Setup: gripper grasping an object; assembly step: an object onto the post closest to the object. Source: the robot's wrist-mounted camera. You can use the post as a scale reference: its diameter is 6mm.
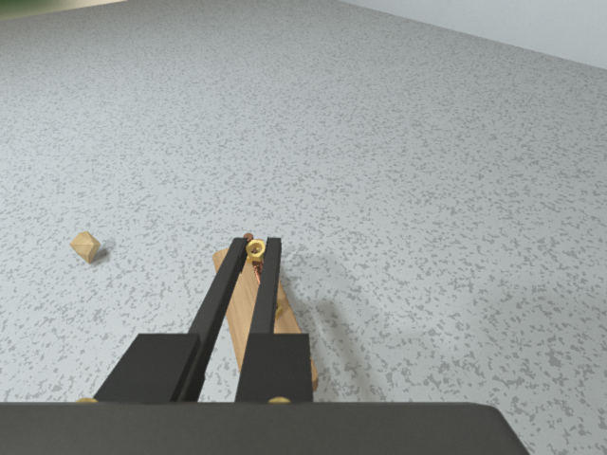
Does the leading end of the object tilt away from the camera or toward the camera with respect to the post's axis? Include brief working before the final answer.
Leading end at [257, 253]
10 mm back along its center line: [254, 243]
If it were straight, that would be at [254, 240]
The difference has a component of 2.3 px toward the camera
At about 1.47 px/mm, that's 2.3 / 1.47 = 1.6 mm
Its tail end leans asin(1.6 / 10) = 9° that way, so its leading end points away from the camera
Answer: away

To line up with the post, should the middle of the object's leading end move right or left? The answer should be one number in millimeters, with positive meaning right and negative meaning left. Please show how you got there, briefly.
Leading end at [257, 253], post at [257, 261]
Gap along the axis ≈ 6.7 mm
Pushed straight on, it lands at [259, 260]
Its miss has a component of 2.3 px right
Scale that way ≈ 1.87 px/mm
Offset = 2.3 / 1.87 = 1.2 mm
Answer: -1.2
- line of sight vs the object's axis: 32°
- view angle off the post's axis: 39°
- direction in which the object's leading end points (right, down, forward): [0.06, 0.57, 0.82]
